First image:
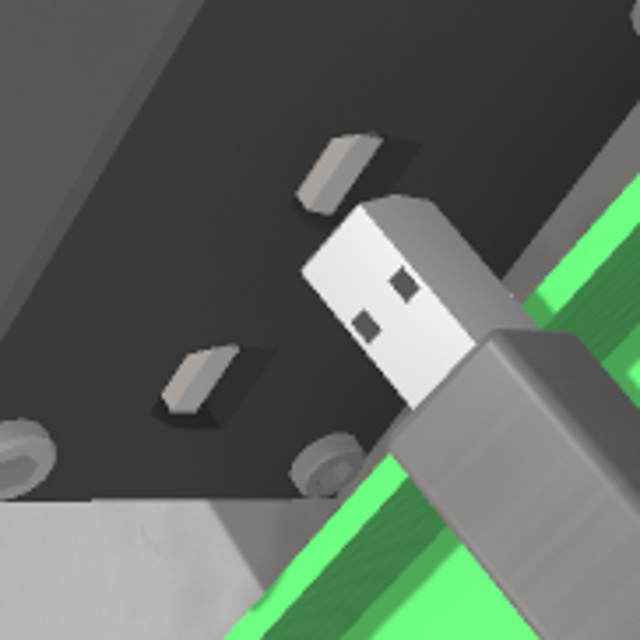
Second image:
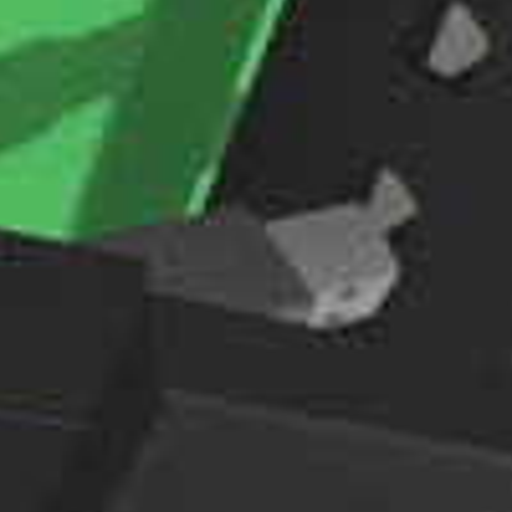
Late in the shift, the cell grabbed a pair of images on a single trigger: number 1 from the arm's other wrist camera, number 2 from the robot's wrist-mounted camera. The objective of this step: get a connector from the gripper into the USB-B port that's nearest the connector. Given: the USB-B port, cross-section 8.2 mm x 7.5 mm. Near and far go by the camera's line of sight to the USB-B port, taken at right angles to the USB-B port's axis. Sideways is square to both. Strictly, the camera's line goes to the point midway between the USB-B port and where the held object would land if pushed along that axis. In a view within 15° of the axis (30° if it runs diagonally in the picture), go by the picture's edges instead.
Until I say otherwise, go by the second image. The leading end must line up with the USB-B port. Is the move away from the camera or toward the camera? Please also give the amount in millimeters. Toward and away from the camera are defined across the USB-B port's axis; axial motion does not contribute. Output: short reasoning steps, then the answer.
The second image: leading end at (364, 261), USB-B port at (375, 205)
The first image: leading end at (359, 239), USB-B port at (350, 183)
Let g be the gap along the axis, d the offset away from the second image's camera, and s the offset downward in the second image
s ≈ 3.7 mm
In the second image it looks 3.3 mm out along the axis: 0.69 g + 0.72 d - 0.01 s = 3.3
In the first image it looks -1.7 mm across the axis (right is positive): 1.0 d = -1.7
Solving: g = 6.6 mm, d = -1.7 mm
So: 1.7 mm away

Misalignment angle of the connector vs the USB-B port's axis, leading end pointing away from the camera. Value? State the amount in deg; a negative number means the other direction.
-2

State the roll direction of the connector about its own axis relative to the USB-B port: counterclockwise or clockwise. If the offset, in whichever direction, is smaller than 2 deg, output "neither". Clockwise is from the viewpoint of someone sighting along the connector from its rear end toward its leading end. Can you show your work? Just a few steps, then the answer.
Across its leading end, its midline runs from (341, 231) to (388, 292)
Matched to the USB-B port, that would run from (340, 234) to (389, 289)
So it's rolled about 6° clockwise
So: clockwise

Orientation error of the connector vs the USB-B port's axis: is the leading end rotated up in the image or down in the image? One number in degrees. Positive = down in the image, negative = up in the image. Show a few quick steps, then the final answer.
Leading end at (364, 261)
10 mm back along its center line: (279, 284)
If it were straight, that would be at (293, 305)
The difference has a component of 25.1 px up in the image
At about 11.91 px/mm, that's 25.1 / 11.91 = 2.1 mm
Its rear end leans asin(2.1 / 10) = 12° that way, so its leading end points down in the image
So: 12
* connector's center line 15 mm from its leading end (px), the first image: (510, 421)
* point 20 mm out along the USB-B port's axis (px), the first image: (515, 398)
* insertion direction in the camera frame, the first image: [-0.55, -0.72, 0.42]
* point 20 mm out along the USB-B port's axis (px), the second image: (233, 289)
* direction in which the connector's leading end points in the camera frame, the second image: [0.83, -0.21, 0.52]
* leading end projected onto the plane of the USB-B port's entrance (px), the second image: (408, 234)
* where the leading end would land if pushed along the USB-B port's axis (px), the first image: (307, 170)

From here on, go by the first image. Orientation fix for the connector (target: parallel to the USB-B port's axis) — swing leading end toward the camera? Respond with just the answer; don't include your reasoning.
no

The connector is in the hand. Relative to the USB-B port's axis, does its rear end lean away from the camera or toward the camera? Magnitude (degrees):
12 deg away

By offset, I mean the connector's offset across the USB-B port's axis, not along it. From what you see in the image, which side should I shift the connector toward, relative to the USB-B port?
The right

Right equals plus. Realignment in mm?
1.7 mm
